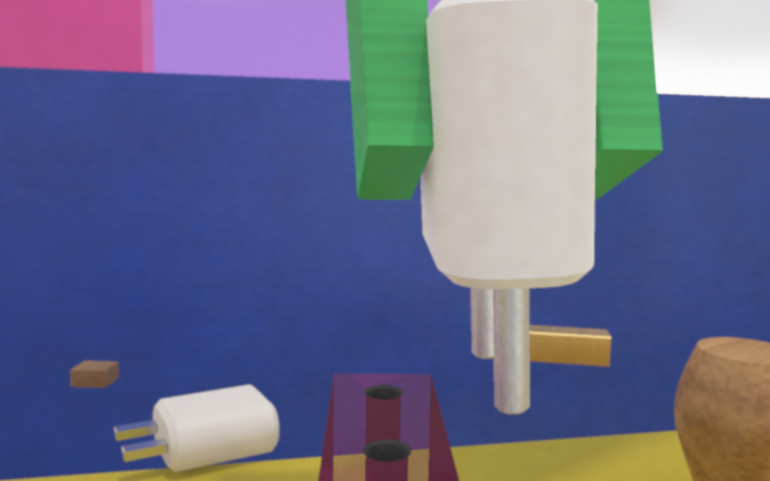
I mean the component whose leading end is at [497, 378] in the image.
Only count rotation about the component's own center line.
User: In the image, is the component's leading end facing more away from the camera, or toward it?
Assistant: away
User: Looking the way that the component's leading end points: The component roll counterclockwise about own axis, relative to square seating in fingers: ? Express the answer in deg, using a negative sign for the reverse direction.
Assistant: -4
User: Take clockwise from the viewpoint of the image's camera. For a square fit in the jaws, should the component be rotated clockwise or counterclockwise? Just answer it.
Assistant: counterclockwise
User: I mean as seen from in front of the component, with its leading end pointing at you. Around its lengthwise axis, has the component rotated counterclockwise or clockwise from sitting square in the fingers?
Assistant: counterclockwise
